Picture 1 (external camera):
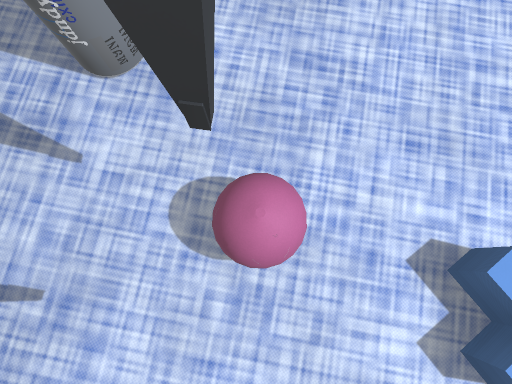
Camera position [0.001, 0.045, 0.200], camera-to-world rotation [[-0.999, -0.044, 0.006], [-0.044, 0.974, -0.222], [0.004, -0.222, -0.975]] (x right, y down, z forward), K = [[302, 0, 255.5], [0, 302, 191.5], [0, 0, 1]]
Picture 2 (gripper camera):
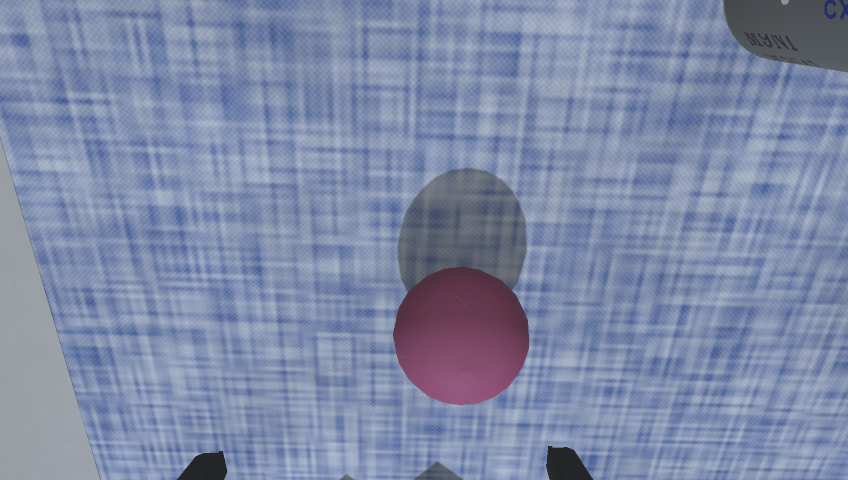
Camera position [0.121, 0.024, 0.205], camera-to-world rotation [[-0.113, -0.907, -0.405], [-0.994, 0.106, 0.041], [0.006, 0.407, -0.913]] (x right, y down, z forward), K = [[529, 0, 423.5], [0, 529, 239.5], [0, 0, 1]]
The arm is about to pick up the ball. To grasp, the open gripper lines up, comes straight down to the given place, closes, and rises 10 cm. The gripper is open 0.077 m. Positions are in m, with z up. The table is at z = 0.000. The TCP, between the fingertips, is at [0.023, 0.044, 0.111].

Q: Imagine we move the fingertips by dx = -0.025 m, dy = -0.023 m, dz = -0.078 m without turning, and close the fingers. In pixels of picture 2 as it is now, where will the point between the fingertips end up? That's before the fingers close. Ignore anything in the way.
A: [465, 344]

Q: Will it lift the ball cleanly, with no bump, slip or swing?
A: Yes

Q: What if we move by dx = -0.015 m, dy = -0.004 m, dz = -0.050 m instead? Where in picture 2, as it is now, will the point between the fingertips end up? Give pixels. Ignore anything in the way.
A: [412, 372]
